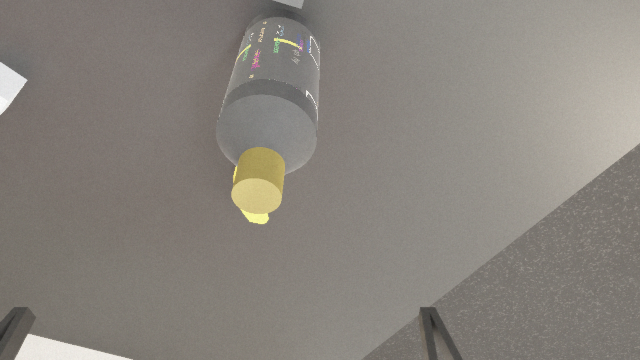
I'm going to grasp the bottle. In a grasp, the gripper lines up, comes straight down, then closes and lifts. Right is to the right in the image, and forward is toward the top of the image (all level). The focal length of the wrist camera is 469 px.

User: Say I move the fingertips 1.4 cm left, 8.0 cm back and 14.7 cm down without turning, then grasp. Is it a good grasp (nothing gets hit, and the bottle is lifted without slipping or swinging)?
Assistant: Yes

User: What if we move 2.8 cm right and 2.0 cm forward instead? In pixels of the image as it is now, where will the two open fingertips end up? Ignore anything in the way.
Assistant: (124, 264) and (566, 263)
